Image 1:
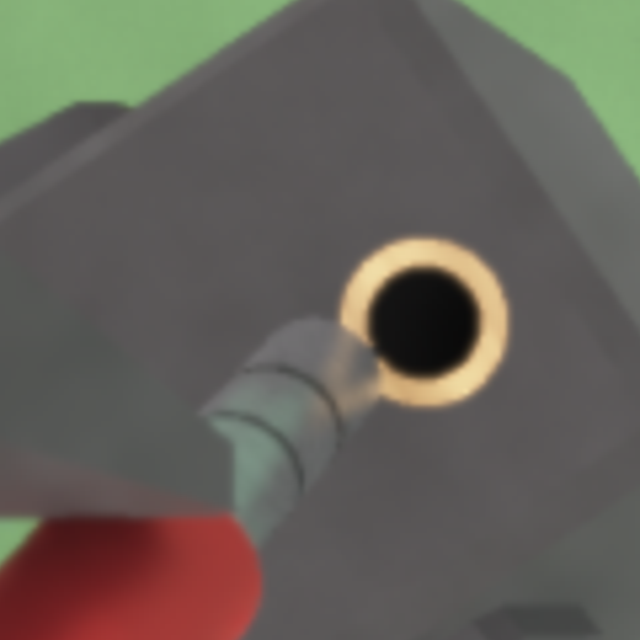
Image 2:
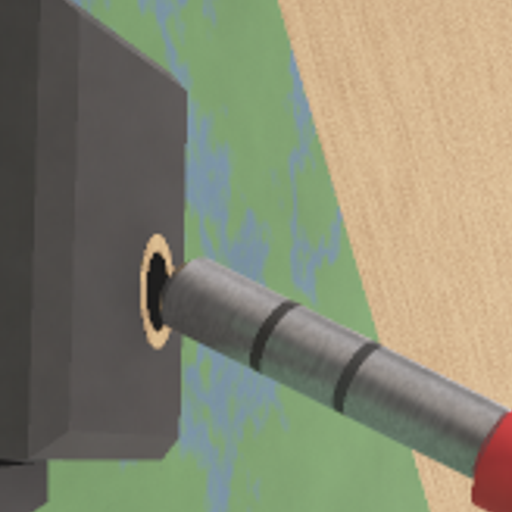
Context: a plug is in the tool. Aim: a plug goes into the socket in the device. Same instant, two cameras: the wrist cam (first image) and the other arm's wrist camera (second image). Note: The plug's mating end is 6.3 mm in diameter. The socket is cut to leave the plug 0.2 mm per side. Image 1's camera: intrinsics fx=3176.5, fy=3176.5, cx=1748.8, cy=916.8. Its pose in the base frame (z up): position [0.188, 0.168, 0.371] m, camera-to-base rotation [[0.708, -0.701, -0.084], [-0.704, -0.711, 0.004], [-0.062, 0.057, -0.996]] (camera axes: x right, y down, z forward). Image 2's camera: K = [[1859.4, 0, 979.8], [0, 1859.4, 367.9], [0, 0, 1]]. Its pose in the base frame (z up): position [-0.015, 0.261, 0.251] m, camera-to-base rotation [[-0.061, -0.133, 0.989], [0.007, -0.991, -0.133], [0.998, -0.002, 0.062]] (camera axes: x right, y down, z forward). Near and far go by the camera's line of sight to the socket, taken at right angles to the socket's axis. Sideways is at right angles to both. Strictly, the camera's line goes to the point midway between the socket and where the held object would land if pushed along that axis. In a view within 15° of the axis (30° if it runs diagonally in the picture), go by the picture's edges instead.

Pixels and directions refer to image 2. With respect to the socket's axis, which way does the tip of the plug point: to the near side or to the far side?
far side
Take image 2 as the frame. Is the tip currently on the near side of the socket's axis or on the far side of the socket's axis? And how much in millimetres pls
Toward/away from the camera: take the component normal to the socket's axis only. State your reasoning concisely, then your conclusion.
Image 2: tip at (177, 287), socket at (157, 291)
Image 1: tip at (327, 367), socket at (424, 322)
Let g be the gap along the axis, d the offset away from image 2's camera, and s the offset downward in image 2
s ≈ -0.4 mm
In image 2 it looks 1.5 mm out along the axis: 0.96 g + 0.27 d = 1.5
In image 1 it looks 4.5 mm across the axis (down is positive): -0.88 d + 0.47 s = 4.5
Solving: g = 3.1 mm, d = -5.3 mm
Answer: near side, 5.3 mm
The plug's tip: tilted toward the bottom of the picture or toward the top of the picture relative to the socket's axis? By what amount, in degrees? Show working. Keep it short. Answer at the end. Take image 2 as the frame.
Tip at (177, 287)
20 mm back along its center line: (394, 395)
If it were straight, that would be at (433, 290)
The difference has a component of 104.1 px toward the bottom of the picture
At about 12.33 px/mm, that's 104.1 / 12.33 = 8.4 mm
Its rear end leans asin(8.4 / 20) = 25° that way, so its tip points toward the top of the picture
Answer: up, 25°
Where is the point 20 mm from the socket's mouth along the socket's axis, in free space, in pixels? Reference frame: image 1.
(264, 255)
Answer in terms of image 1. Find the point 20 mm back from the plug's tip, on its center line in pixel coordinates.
(217, 493)
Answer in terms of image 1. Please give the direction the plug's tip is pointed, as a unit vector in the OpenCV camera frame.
[-0.11, -0.47, 0.87]
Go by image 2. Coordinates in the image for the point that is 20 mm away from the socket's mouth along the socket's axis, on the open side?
(406, 294)
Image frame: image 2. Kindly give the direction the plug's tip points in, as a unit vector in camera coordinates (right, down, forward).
[-0.90, -0.44, 0.07]
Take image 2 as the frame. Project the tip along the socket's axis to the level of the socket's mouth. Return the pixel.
(138, 286)
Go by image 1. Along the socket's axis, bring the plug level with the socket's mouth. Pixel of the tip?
(349, 375)
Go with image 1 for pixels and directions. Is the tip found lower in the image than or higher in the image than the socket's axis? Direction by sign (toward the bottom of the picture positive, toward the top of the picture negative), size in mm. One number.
4.4
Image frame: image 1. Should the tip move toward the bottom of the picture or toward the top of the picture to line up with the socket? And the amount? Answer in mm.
up, 4.4 mm
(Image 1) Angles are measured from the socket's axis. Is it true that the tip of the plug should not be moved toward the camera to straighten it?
No
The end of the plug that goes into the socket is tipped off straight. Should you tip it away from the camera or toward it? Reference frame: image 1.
toward
